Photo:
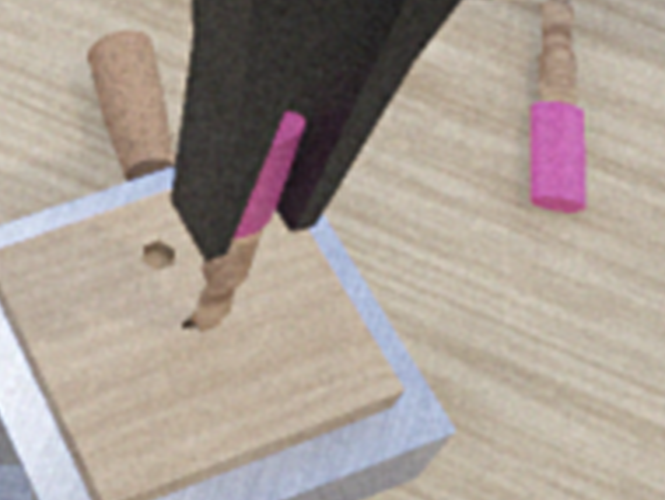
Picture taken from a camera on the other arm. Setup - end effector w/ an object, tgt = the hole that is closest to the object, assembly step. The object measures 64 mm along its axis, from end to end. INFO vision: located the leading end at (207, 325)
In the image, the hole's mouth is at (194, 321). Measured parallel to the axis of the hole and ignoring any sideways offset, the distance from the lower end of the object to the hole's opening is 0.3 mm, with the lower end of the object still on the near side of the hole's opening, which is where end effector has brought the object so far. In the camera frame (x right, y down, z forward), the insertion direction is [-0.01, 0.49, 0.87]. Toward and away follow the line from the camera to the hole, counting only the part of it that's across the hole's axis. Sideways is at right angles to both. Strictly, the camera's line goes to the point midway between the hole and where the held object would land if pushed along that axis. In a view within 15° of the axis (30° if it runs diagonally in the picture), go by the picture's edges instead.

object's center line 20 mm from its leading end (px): (224, 272)
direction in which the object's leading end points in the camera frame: [0.00, 0.53, 0.85]
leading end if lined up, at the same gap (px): (194, 321)
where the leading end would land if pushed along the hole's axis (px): (207, 326)
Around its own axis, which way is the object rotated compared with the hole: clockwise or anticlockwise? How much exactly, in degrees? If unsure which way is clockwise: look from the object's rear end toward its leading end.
Can't tell exactly from this view: somewhere between 20° clockwise and 16° anticlockwise. I'd look again from closer, or from another side.
